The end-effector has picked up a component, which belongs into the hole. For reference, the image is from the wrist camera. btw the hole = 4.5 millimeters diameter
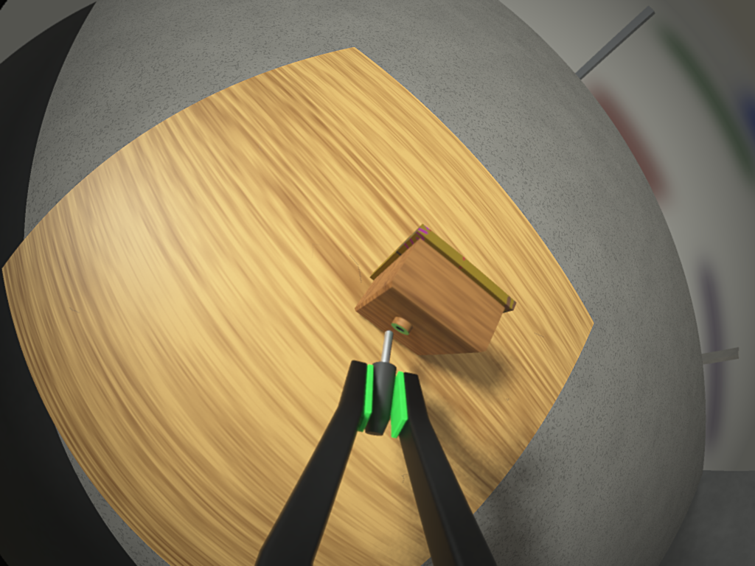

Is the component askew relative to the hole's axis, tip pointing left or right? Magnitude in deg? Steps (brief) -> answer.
Tip at (389, 332)
30 mm back along its center line: (380, 392)
If it were straight, that would be at (354, 386)
The difference has a component of 24.5 px right
At about 2.32 px/mm, that's 24.5 / 2.32 = 10.6 mm
Its tail end leans asin(10.6 / 30) = 21° that way, so its tip points left
Answer: left, 21°
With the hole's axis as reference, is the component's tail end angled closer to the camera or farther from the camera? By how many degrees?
closer, 18°
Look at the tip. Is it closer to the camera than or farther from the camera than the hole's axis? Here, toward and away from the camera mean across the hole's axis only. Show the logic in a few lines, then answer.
Tip at (389, 332), hole at (400, 329)
Gap along the axis ≈ 2.4 mm
Pushed straight in, it lands at (392, 327)
Its miss has a component of 3.1 px farther from the camera
Scale that way ≈ 0.59 px/mm
Offset = 3.1 / 0.59 = 5.3 mm
Answer: farther
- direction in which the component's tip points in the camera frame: [0.14, -0.76, 0.64]
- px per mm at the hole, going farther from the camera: 0.6
